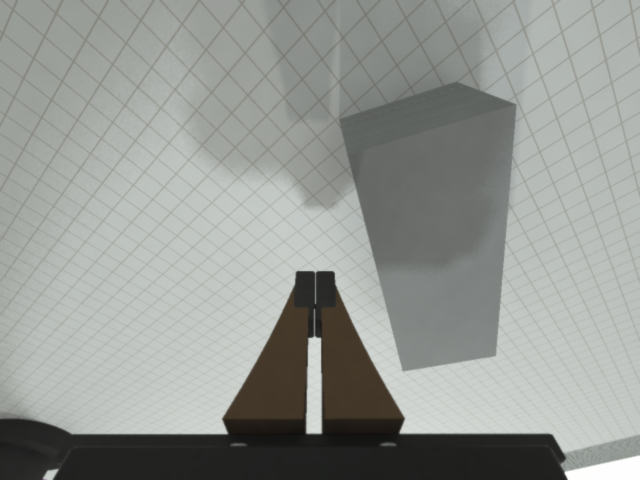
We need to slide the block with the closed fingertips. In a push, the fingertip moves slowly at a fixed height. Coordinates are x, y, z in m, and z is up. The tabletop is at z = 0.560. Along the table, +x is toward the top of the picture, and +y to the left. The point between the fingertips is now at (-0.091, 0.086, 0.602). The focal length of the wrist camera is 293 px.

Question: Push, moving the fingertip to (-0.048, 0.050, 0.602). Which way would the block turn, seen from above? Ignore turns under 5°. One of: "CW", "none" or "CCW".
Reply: CW

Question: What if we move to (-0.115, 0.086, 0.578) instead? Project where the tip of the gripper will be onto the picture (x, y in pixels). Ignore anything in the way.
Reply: (315, 281)

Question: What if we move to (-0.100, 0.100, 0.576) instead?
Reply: (291, 258)
